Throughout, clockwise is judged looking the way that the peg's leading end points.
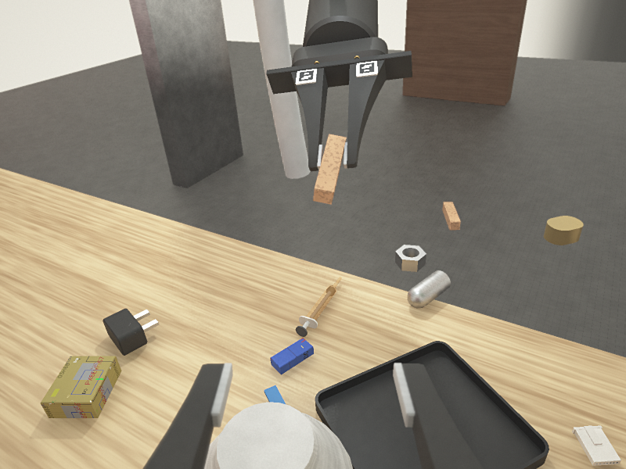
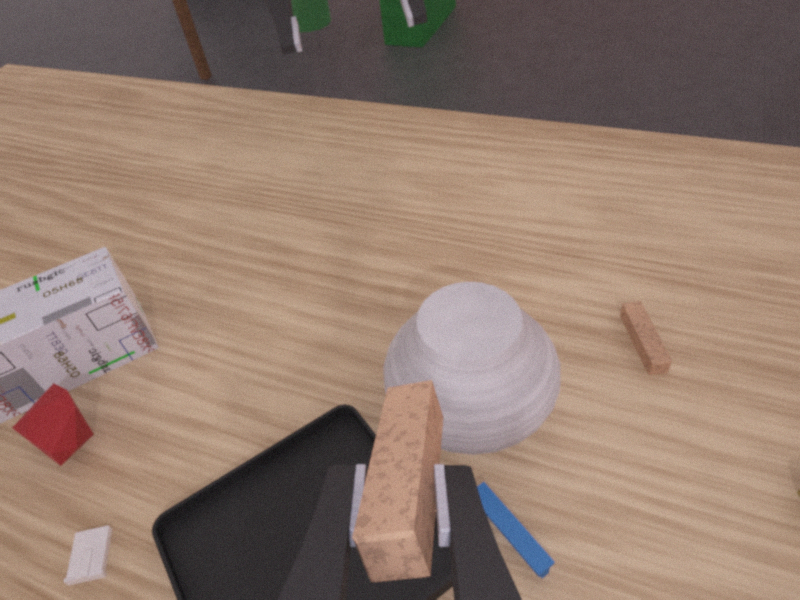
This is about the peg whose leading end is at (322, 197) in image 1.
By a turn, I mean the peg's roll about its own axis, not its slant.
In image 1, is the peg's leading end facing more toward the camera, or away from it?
Toward
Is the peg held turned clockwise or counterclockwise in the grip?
Counterclockwise
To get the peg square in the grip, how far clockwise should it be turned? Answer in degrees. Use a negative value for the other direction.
16
